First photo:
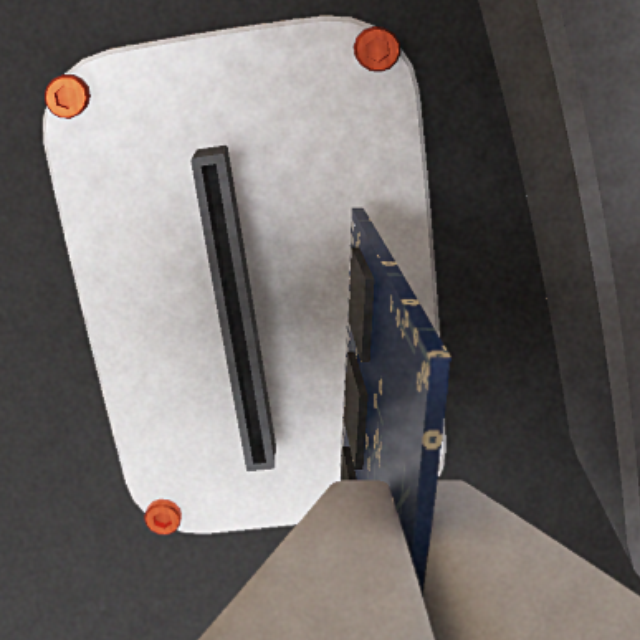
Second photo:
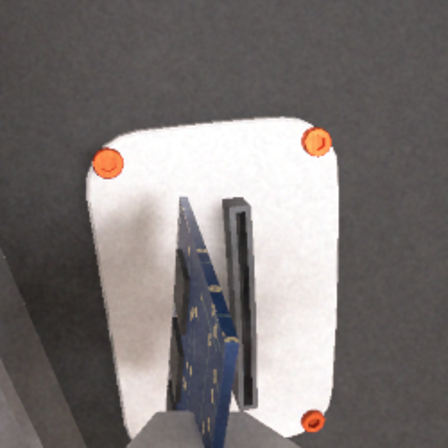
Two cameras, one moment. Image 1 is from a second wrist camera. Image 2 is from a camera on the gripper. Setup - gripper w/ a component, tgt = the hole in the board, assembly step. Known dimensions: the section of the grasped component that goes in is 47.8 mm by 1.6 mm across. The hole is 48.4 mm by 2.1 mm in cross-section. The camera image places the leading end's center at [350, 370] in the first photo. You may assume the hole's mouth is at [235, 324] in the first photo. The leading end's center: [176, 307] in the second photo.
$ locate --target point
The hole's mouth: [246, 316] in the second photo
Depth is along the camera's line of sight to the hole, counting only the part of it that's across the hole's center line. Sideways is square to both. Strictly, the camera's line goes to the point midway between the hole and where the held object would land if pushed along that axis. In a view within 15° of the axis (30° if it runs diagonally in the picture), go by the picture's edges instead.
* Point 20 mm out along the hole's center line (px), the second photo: [269, 361]
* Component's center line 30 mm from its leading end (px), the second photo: [191, 391]
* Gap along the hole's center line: 5.6 mm
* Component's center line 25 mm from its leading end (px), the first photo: [372, 451]
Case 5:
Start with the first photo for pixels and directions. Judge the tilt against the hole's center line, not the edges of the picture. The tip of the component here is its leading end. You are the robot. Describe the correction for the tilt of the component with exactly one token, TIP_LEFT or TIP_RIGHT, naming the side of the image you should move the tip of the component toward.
TIP_RIGHT
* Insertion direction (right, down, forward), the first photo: [0.03, -0.51, 0.86]
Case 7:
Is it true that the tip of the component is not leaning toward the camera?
Yes
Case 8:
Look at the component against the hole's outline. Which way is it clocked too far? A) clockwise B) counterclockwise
A
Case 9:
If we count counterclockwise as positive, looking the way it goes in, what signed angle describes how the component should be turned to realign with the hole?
8.6°
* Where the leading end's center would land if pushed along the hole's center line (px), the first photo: [348, 354]
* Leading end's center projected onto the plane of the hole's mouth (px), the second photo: [172, 296]
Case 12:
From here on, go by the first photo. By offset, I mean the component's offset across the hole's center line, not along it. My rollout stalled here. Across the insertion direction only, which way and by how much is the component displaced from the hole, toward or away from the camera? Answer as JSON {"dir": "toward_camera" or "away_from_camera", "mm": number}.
{"dir": "away_from_camera", "mm": 4.9}
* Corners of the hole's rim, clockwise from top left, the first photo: [200, 166], [216, 163], [266, 462], [253, 464]
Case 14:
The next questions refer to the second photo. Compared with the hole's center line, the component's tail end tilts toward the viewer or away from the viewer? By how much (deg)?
Away, 0.9°
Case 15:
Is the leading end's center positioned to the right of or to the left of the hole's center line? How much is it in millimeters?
Left, 13.0 mm
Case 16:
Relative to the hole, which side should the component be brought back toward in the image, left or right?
Right
